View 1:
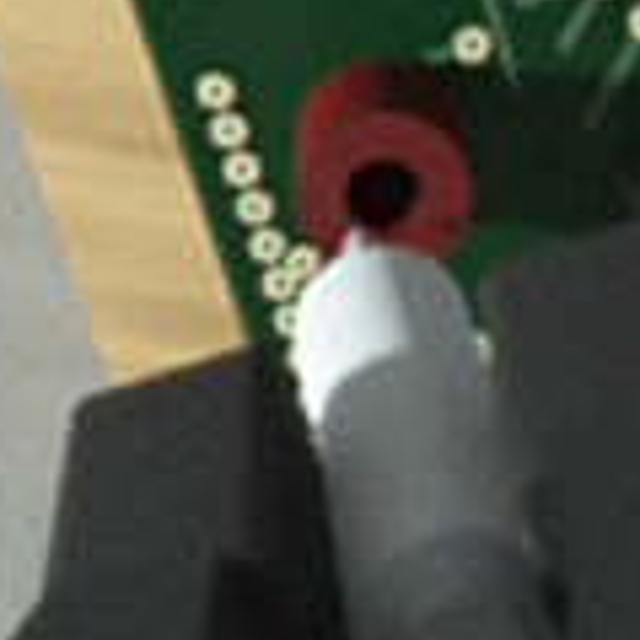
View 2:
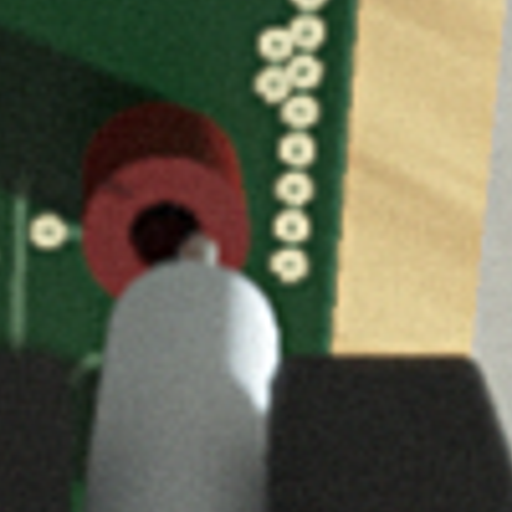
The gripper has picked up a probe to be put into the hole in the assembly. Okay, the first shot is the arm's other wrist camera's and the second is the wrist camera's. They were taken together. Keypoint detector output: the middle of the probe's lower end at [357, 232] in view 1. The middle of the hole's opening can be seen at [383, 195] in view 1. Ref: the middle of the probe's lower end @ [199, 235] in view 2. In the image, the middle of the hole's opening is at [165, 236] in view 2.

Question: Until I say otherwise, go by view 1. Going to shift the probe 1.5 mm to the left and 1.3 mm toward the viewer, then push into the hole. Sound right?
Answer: Not yet. That move goes the wrong way. Tilt the probe's tail end 4° to the left, pivoting on its tip. Move the probe 1.5 mm to the right and 1.3 mm toward the viewer. Then slide it straight in.
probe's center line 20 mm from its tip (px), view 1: [392, 365]
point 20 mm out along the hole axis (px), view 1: [391, 334]
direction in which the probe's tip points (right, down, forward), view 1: [-0.07, -0.31, 0.95]
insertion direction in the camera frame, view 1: [0.00, -0.34, 0.94]
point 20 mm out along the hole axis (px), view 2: [180, 376]
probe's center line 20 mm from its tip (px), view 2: [188, 378]
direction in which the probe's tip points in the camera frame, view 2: [0.08, -0.37, 0.93]
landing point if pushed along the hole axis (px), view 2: [197, 222]
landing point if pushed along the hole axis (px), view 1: [356, 219]
